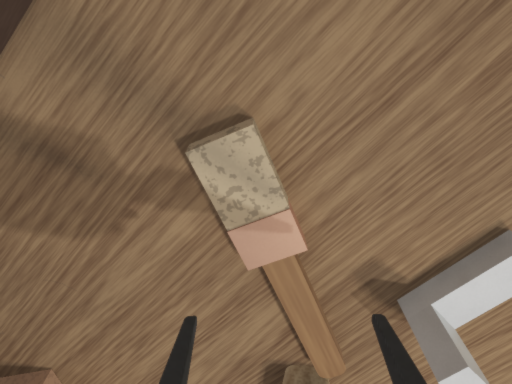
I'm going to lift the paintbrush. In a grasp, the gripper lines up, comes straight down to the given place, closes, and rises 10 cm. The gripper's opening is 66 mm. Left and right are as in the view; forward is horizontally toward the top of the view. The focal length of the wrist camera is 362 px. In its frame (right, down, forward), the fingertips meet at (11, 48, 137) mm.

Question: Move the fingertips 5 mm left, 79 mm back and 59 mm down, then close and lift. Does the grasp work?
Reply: No.

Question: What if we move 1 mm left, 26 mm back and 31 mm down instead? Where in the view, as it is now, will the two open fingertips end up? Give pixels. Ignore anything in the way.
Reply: (207, 310) and (342, 309)
